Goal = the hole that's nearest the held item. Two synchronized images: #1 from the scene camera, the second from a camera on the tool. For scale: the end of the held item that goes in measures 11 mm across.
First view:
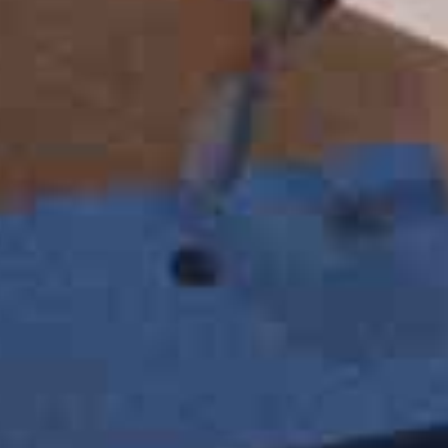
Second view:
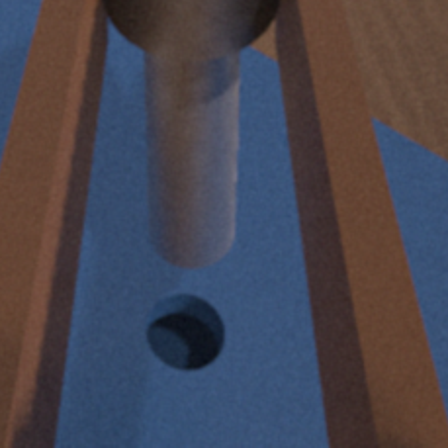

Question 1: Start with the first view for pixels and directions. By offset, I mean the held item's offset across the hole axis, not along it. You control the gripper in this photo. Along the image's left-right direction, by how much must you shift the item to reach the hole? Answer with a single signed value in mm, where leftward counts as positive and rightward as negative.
+2 mm
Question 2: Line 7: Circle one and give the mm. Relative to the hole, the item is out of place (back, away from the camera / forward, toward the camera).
Back, away from the camera, 2 mm
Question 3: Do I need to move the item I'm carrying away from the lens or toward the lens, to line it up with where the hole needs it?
I need to move it toward the lens.
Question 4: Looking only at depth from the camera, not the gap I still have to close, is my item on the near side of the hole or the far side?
It's on the far side.
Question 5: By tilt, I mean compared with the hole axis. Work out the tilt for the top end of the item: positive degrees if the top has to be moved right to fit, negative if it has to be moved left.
-8°
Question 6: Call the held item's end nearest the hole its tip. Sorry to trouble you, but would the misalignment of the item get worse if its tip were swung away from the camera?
No
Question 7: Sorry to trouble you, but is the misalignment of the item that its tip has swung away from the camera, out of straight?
No
